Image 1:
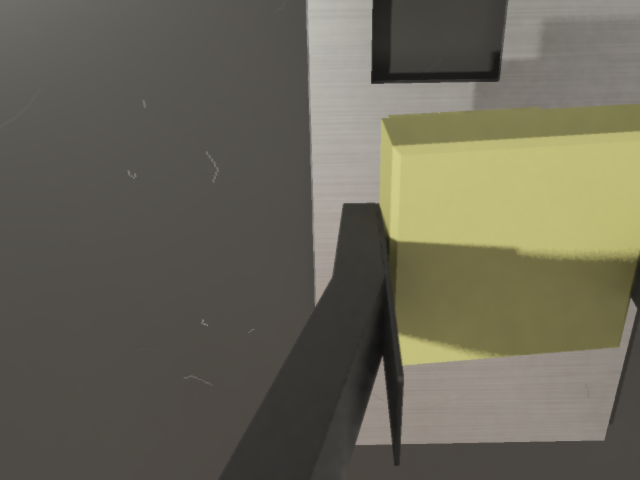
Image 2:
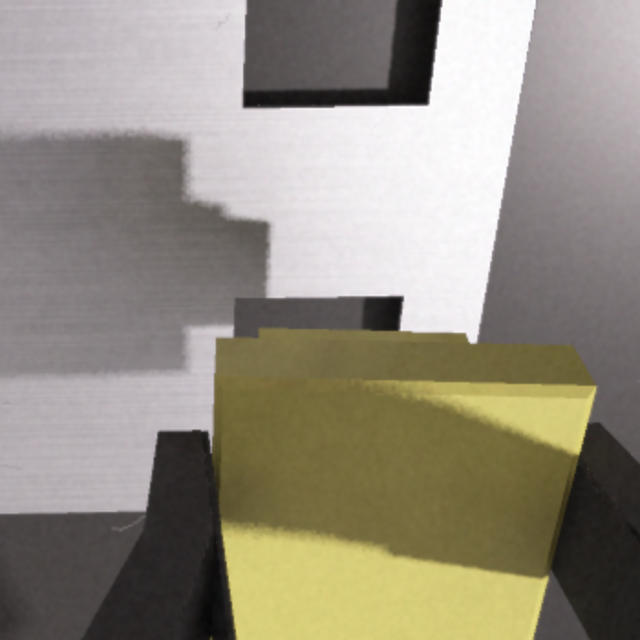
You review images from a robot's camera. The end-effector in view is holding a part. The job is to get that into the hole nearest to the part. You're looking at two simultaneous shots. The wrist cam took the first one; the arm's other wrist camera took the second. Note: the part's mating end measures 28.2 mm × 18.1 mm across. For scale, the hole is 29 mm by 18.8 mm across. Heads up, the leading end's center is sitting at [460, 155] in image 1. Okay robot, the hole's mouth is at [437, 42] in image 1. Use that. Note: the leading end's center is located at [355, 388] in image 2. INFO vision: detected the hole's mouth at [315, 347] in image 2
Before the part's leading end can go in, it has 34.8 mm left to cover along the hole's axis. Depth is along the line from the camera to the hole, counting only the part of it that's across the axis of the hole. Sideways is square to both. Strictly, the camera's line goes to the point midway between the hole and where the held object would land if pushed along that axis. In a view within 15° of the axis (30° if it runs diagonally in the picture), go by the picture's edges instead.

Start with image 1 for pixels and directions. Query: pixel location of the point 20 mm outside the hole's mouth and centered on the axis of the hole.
[450, 75]
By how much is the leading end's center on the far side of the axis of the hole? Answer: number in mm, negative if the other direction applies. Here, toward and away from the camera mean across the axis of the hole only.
+10
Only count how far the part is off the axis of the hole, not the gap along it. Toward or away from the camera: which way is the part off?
Away from the camera
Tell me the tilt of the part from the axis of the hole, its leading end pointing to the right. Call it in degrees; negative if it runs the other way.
-5.2
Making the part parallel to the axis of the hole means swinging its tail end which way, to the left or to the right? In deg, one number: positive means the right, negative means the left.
-5.2
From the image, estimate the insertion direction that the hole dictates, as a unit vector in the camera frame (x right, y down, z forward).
[-0.01, -0.54, 0.84]
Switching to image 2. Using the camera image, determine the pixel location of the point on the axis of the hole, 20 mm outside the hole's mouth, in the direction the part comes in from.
[334, 401]
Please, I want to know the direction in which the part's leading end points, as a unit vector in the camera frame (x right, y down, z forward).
[0.08, -0.55, 0.83]
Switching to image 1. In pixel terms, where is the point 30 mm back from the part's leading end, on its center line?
[507, 239]
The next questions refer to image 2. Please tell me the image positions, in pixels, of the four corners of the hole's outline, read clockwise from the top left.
[234, 298], [404, 295], [391, 393], [231, 396]
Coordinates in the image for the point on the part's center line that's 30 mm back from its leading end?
[377, 507]
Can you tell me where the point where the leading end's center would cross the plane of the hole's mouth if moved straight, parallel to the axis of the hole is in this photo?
[317, 292]
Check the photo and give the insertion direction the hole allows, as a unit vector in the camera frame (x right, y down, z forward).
[-0.01, -0.54, 0.84]
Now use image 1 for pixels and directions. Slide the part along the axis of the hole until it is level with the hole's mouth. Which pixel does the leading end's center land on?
[436, 86]
